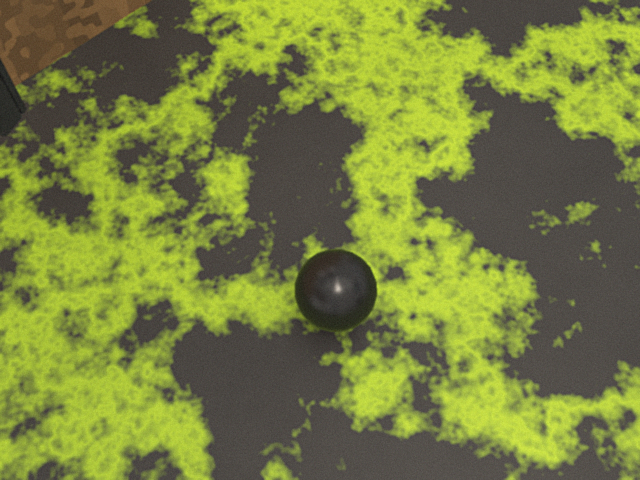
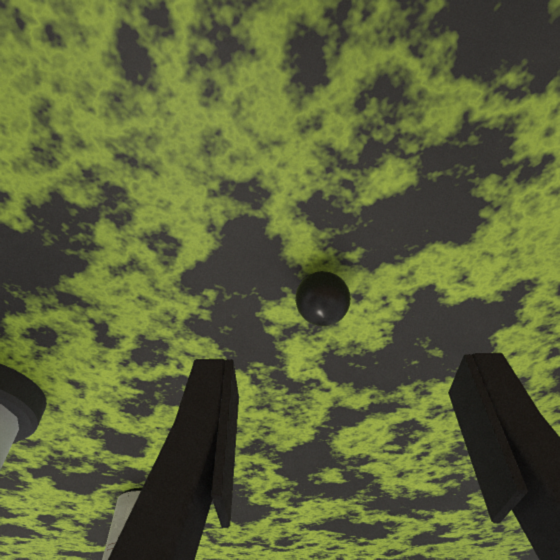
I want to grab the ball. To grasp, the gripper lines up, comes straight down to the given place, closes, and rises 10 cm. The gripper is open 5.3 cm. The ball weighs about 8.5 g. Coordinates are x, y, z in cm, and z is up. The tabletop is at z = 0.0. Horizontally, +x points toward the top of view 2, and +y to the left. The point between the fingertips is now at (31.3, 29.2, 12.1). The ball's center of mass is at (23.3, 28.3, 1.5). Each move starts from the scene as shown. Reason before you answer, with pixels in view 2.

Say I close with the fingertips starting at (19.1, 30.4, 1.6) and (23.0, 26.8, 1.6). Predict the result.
Open fingertips: (284, 349) and (350, 304)
Their height above the table: 1.6 cm
Way in: a finger hits the ball at (344, 310).
Answer: A finger hits the ball on the way in.

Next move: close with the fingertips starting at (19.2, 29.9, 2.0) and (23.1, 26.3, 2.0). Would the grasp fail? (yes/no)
Open fingertips: (292, 352) and (360, 307)
Their height above the table: 2.0 cm
Way in: clear.
The fingers overlap it by 0.8 cm from their tips.
They only catch its edge, so the first finger pushes it aside.
Answer: yes

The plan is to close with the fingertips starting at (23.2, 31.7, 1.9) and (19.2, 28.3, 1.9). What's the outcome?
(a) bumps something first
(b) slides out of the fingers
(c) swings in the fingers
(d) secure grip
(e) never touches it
Open fingertips: (260, 305) and (319, 351)
Their height above the table: 1.9 cm
Way in: clear.
Between the pads: nothing. They close 0.4 cm to the side of it.
Answer: e

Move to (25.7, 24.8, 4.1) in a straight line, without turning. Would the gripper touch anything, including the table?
Path of the gripper's tip: (345, 375) to (407, 301)
Height above the table: 12.1 cm to 4.1 cm
Nothing is in the way.
Answer: No

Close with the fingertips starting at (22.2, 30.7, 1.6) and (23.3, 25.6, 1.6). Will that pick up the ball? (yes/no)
Open fingertips: (278, 314) and (373, 300)
Their height above the table: 1.6 cm
Way in: clear.
The fingers overlap it by 1.4 cm from their tips.
Width at the pads: 2.9 cm
Once gripped, the pads press on it about 10° from head-on.
Weight: about 8.5 g
Center of mass: (322, 298), 0.7 cm horizontally from the middle of where it's gripped
The pads can hold that.
Answer: yes

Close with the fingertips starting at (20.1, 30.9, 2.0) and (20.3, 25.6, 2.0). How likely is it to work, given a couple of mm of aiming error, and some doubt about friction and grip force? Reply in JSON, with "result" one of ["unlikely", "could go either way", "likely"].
Open fingertips: (276, 343) and (367, 341)
Their height above the table: 2.0 cm
Way in: clear.
Between the pads: nothing. They close 0.9 cm to the side of it.
Answer: {"result": "unlikely"}

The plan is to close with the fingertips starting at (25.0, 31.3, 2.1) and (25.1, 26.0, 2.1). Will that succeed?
Open fingertips: (268, 284) and (372, 282)
Their height above the table: 2.1 cm
Way in: clear.
The fingers overlap it by 0.6 cm from their tips.
They meet a corner or a slope.
That's too steep for friction to hold.
Answer: No.
